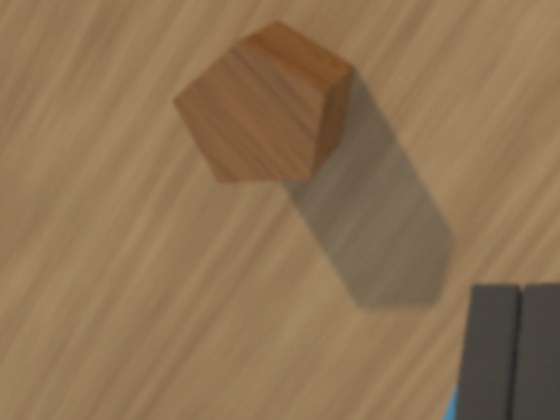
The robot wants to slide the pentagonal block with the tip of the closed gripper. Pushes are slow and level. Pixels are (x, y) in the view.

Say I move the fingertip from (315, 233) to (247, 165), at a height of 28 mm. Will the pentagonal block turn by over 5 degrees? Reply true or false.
true
